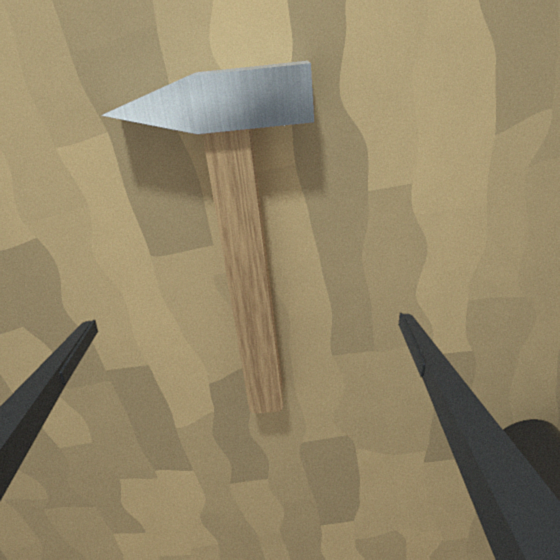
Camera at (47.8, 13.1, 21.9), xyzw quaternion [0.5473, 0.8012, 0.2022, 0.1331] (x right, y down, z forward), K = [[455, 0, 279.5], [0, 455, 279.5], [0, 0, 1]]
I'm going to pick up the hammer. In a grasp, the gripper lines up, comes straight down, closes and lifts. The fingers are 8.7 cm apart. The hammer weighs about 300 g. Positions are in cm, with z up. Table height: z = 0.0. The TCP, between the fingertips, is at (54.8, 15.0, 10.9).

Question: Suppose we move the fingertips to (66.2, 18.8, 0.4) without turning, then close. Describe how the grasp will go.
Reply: It swings in the fingers, since they grip too far from its center of mass.

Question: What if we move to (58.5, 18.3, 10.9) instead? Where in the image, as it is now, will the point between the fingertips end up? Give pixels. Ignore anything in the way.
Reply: (303, 437)

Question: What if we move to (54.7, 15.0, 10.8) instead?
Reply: (249, 317)

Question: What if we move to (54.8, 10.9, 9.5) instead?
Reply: (121, 254)

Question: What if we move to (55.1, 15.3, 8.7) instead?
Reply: (257, 294)
